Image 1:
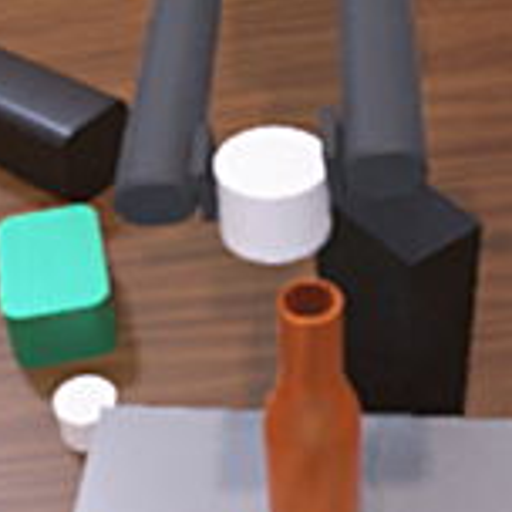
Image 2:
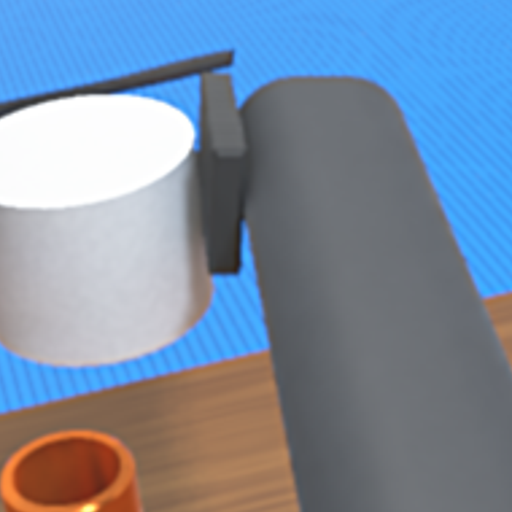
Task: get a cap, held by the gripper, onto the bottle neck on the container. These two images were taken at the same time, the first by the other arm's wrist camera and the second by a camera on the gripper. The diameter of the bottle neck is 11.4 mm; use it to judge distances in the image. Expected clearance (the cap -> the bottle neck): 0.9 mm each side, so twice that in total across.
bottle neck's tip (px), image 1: [309, 300]
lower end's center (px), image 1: [275, 227]
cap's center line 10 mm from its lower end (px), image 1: [272, 180]
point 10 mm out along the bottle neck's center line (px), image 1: [307, 257]
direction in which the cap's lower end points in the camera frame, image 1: [0.05, 0.70, 0.71]
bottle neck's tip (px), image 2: [66, 470]
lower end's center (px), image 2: [100, 303]
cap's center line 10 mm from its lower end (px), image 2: [81, 193]
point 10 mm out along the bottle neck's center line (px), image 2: [47, 371]
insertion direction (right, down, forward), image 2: [0.15, 0.90, 0.41]
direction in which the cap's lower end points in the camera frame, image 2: [0.15, 0.90, 0.41]
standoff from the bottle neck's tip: 16 mm
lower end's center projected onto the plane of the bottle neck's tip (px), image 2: [129, 468]
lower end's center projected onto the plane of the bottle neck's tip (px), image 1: [278, 297]
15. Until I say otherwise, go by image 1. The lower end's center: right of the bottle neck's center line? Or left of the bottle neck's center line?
left
